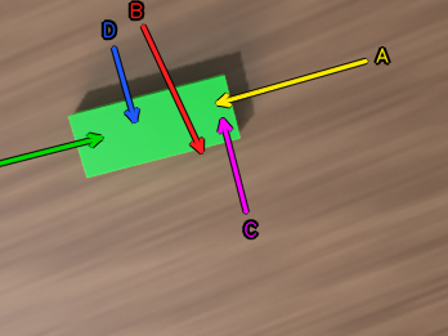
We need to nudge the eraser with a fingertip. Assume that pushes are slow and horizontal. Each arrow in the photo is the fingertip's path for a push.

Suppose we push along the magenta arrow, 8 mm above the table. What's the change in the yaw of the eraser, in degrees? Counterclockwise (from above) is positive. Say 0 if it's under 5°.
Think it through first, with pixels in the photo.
The push goes from [246, 211] to [222, 120].
In the photo, it goes mostly up.
The center of mass is at [155, 125].
The push's line passes right of the center of mass.
Pushing up, right of the center of mass, turns it counterclockwise.
Answer: 22
